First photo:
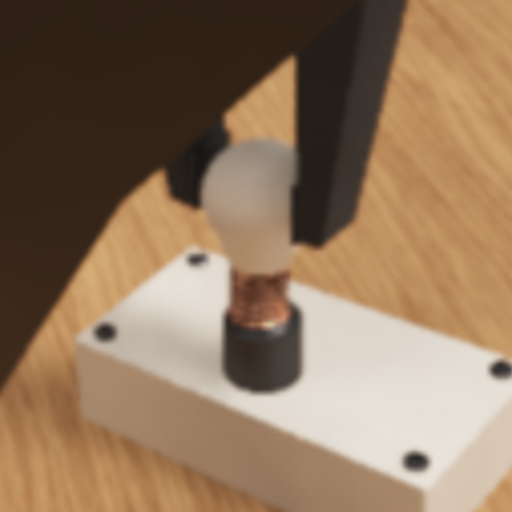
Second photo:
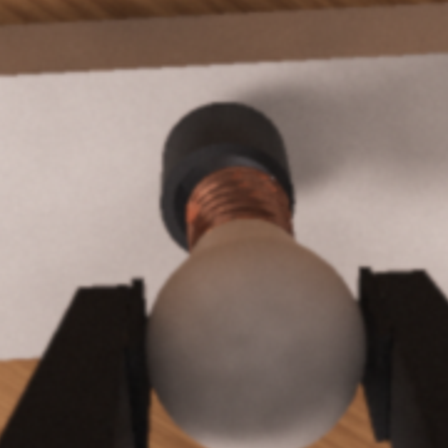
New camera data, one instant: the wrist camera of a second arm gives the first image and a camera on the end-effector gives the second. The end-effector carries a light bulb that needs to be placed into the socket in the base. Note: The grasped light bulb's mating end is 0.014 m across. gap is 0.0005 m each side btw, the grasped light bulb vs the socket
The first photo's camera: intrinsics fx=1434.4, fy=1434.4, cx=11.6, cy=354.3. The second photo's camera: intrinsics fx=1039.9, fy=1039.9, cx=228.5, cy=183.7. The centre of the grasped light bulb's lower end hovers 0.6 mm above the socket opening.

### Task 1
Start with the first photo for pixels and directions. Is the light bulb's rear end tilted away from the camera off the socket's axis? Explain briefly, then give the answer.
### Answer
If it were straight, the light bulb would be seen about 55° from end-on
It's seen about 59° from end-on
Its rear end leans 59 - 55 = 4° away from the camera, so its leading end points towards the camera
So: yes

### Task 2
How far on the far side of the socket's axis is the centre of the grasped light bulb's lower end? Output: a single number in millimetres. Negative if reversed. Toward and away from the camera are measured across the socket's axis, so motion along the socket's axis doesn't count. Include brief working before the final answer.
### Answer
The first photo: leading end at [257, 313], socket at [262, 317]
The second photo: leading end at [237, 207], socket at [227, 205]
Let g be the gap along the axis, d the offset away from the first photo's camera, and s the offset to the right in the first photo
s ≈ -1.0 mm
In the first photo it looks 1.0 mm out along the axis: 0.81 g + 0.58 d = 1.0
In the second photo it looks 1.3 mm across the axis (right is positive): 0.54 d - 0.84 s = 1.3
Solving: g = 0.6 mm, d = 0.9 mm
So: +0.9

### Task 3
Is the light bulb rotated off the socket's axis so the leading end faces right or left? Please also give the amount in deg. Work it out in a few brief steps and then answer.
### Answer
Leading end at [257, 313]
30 mm back along its center line: [260, 193]
If it were straight, that would be at [256, 198]
The difference has a component of 3.5 px right
At about 4.74 px/mm, that's 3.5 / 4.74 = 0.7 mm
Its rear end leans asin(0.7 / 30) = 1° that way, so its leading end points left
So: 1° left
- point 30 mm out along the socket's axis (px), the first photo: [261, 203]
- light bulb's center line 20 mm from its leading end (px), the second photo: [248, 294]
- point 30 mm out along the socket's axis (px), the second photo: [237, 329]
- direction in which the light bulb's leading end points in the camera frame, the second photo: [-0.06, -0.50, 0.86]
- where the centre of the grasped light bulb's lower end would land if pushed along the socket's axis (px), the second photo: [237, 205]
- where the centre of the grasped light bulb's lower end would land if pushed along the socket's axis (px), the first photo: [257, 315]

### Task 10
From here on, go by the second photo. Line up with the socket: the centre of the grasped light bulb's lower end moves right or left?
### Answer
left

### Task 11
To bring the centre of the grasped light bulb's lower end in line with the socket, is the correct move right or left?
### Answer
left
